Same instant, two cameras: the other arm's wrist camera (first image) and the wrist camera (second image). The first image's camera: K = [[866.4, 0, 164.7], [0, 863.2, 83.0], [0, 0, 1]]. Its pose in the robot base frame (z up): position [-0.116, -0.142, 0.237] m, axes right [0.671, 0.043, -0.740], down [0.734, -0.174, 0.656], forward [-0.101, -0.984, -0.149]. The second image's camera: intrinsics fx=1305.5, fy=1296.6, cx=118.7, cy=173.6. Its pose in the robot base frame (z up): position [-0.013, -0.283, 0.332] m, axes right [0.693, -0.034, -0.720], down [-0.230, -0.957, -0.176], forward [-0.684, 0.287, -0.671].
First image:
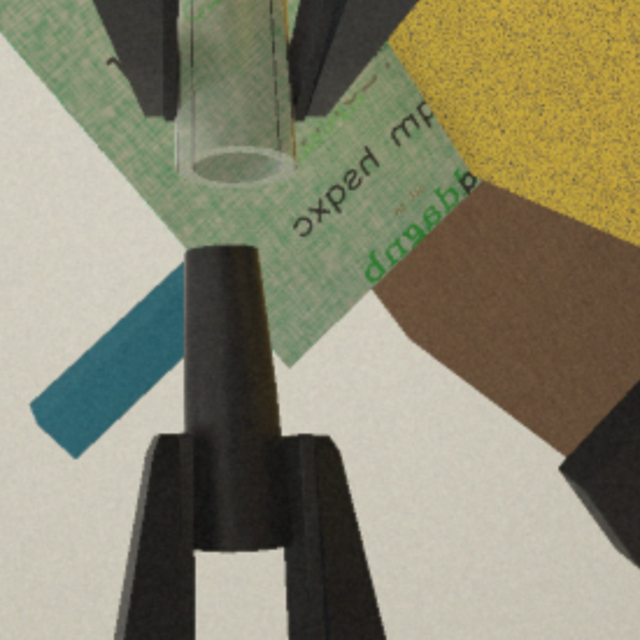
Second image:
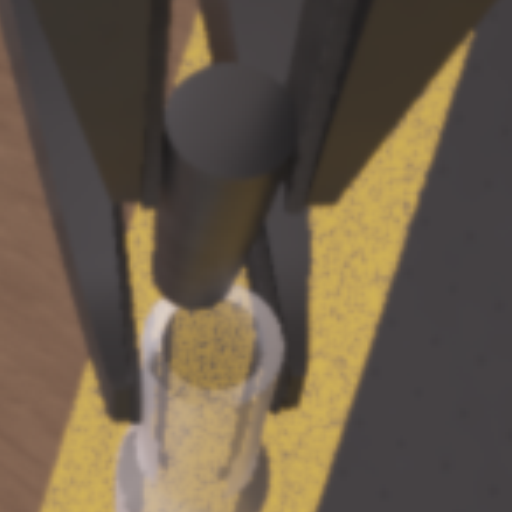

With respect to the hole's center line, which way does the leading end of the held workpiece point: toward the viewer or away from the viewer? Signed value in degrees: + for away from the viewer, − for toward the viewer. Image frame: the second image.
4
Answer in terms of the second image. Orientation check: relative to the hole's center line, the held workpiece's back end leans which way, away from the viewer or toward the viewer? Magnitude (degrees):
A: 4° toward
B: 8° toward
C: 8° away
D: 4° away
A
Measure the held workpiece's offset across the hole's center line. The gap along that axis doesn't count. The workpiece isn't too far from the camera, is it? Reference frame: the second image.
Yes, it is.
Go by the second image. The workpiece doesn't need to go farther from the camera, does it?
No, it doesn't.
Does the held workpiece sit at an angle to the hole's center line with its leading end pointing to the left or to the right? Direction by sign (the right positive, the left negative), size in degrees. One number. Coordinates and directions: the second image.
-3
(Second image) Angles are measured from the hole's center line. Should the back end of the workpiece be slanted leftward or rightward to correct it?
It should be slanted leftward.
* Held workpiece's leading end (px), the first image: x=221, y=251
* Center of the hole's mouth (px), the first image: x=236, y=168
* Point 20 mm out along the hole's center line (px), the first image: x=241, y=318
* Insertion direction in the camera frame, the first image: [0.00, -0.90, 0.43]
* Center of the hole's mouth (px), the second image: x=212, y=342
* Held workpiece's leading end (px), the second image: x=193, y=271
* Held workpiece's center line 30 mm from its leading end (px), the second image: x=228, y=136
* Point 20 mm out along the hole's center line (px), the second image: x=225, y=260
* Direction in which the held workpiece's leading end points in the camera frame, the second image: [-0.05, 0.47, 0.88]
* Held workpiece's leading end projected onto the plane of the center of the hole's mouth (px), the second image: x=188, y=320
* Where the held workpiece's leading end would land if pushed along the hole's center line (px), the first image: x=219, y=160
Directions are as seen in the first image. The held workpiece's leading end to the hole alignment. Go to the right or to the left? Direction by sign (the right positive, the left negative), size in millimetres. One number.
2
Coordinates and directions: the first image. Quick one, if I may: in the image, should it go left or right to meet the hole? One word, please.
right
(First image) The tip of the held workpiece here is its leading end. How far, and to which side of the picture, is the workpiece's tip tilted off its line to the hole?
2° to the left
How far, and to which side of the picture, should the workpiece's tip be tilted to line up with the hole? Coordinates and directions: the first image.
2° to the right
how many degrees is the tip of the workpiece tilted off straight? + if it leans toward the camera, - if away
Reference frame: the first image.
+5°
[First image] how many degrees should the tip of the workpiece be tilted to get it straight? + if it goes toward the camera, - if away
-5°
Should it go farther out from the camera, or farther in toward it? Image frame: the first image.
Farther out from the camera, 3 mm.
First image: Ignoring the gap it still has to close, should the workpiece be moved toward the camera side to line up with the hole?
No
